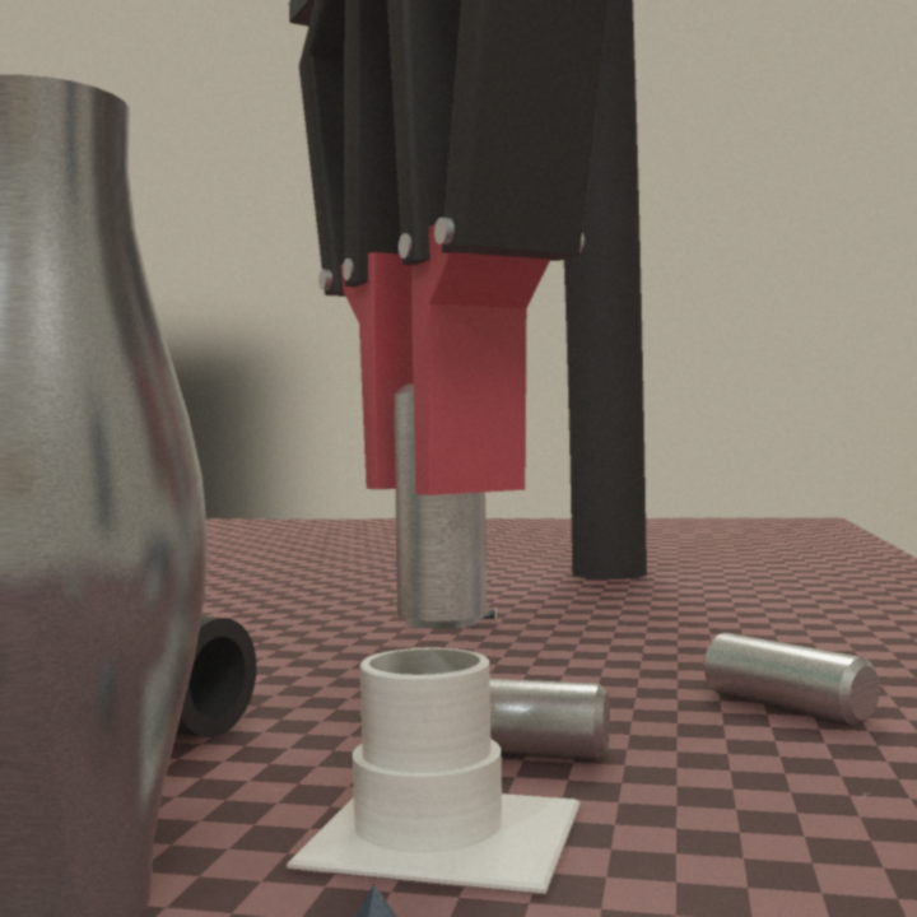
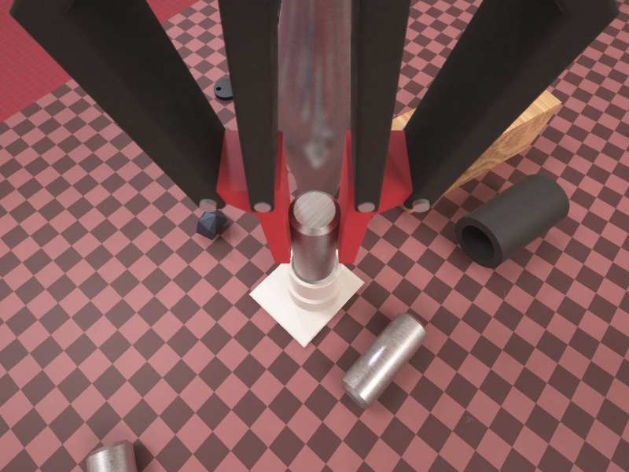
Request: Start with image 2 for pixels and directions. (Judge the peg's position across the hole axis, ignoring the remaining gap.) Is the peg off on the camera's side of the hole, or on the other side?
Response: the camera's side

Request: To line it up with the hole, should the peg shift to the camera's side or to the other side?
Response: the other side

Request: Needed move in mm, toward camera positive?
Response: -4.1 mm
